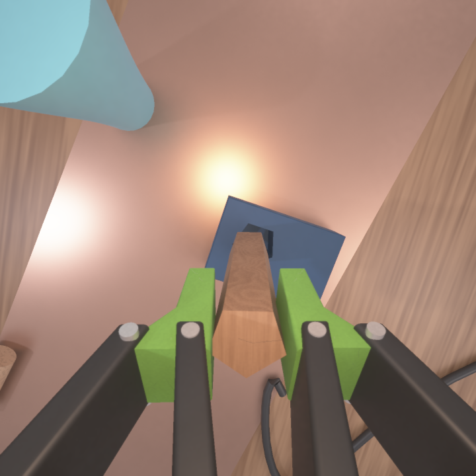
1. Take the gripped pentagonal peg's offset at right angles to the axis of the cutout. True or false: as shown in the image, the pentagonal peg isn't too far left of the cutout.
False
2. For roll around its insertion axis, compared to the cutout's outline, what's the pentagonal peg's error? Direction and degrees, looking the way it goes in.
Counterclockwise 18°
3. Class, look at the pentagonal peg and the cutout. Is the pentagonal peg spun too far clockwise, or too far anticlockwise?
anticlockwise
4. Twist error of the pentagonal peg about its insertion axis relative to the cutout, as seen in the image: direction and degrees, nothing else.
counterclockwise 18°
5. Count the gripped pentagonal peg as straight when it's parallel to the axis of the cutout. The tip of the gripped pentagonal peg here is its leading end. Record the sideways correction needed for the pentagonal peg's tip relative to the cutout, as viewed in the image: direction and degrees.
Left, 4°
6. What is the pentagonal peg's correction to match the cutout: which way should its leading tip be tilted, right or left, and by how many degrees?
Left, 4 degrees
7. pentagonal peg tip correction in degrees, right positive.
-4
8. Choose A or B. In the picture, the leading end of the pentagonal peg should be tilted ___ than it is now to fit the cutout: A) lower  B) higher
A
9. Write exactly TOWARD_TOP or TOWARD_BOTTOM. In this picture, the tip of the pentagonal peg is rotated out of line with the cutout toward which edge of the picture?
TOWARD_TOP
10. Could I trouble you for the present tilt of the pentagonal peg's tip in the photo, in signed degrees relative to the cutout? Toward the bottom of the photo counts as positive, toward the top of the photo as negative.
-3°
